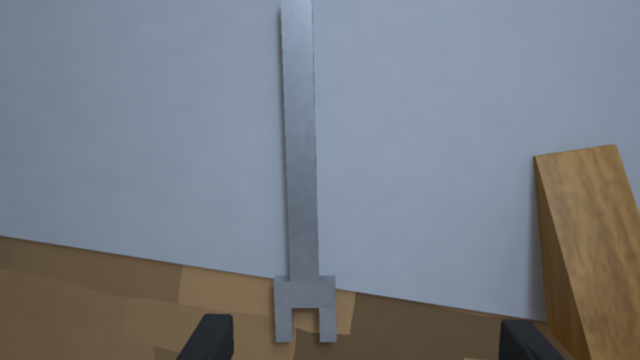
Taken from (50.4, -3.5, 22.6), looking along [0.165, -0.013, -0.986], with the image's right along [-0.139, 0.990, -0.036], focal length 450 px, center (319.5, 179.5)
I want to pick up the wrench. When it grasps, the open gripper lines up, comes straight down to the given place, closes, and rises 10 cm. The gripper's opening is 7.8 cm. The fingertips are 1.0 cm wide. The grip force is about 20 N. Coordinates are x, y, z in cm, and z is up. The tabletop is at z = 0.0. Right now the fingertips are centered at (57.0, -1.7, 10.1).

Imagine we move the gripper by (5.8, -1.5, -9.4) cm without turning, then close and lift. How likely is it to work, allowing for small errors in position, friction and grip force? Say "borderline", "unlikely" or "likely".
borderline

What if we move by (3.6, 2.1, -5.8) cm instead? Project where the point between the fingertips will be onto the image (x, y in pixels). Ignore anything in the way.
(392, 352)
